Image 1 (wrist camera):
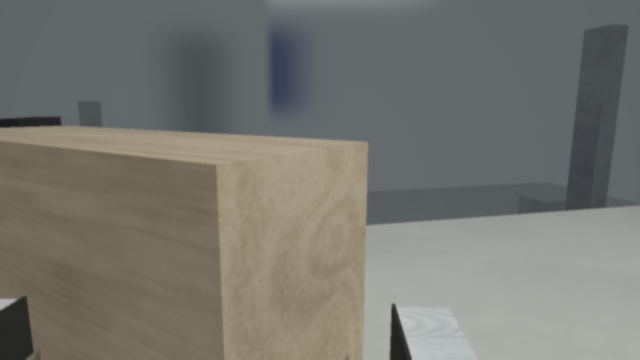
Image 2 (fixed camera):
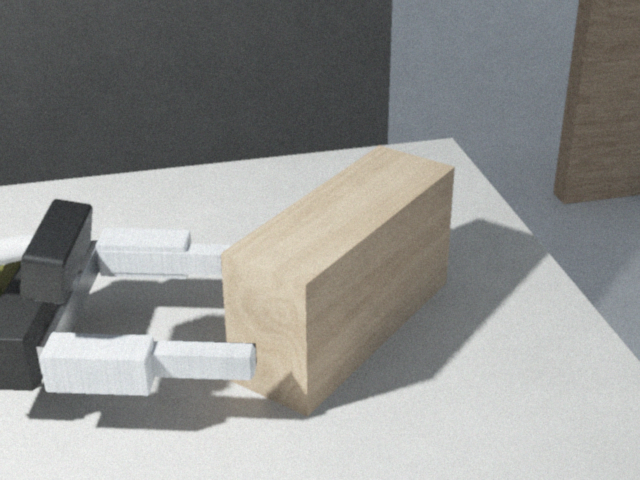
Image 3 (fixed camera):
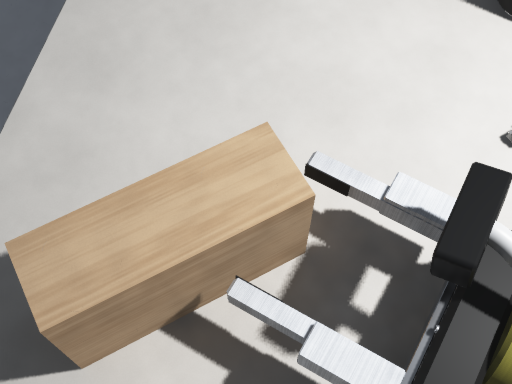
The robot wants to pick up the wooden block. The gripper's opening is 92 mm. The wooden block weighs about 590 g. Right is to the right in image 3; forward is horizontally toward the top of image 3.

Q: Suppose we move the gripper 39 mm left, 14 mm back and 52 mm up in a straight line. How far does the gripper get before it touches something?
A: About 31 mm
